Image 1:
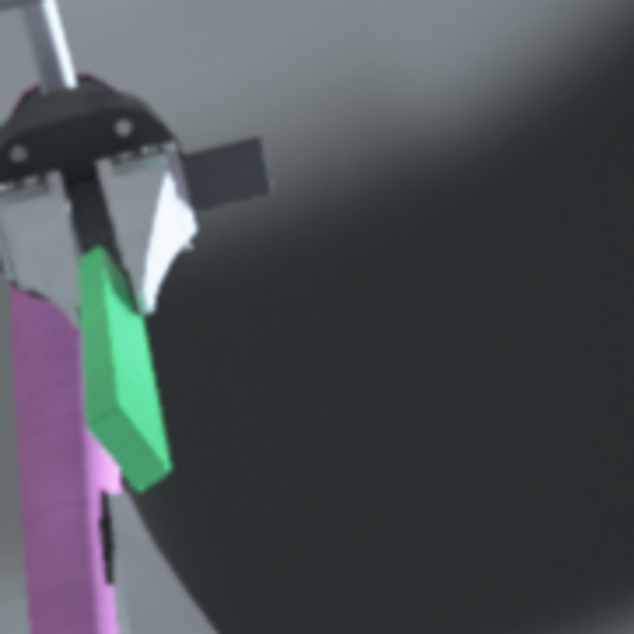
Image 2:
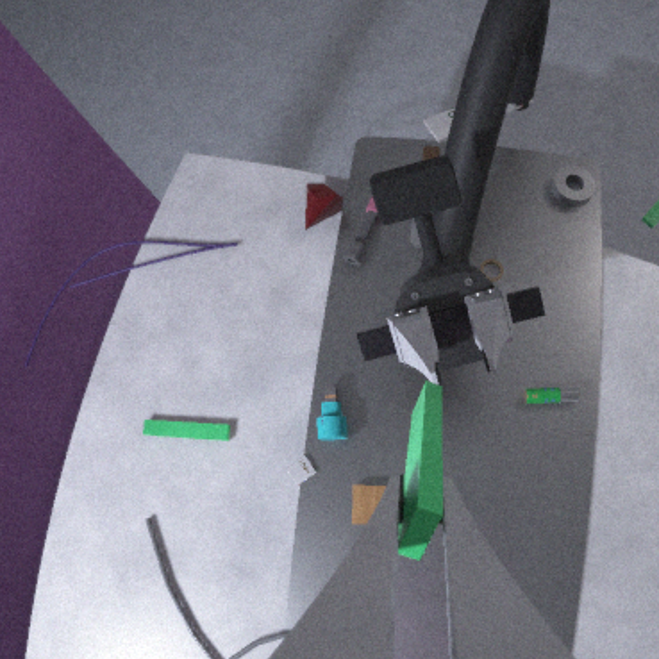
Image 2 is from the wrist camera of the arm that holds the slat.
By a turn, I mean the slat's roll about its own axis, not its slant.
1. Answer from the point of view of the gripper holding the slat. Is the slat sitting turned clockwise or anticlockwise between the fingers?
clockwise
